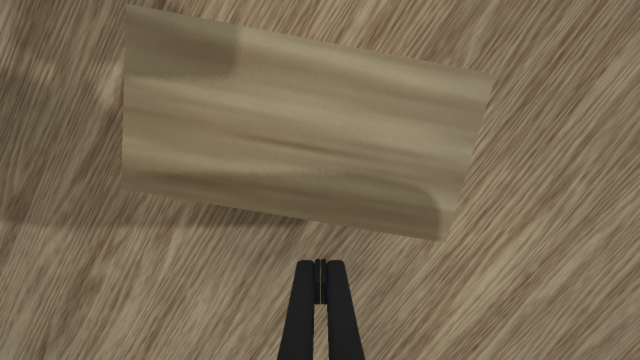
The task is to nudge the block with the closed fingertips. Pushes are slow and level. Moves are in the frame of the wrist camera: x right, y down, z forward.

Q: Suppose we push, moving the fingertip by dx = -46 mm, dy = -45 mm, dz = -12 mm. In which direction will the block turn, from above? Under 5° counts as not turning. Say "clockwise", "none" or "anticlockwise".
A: clockwise

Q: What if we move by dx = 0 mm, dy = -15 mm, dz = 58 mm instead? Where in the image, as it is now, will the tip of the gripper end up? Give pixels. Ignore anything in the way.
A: (320, 213)

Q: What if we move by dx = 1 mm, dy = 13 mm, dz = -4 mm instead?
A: (324, 307)

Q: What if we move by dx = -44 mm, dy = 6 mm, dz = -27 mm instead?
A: (168, 315)

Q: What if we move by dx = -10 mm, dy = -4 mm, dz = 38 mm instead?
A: (299, 240)
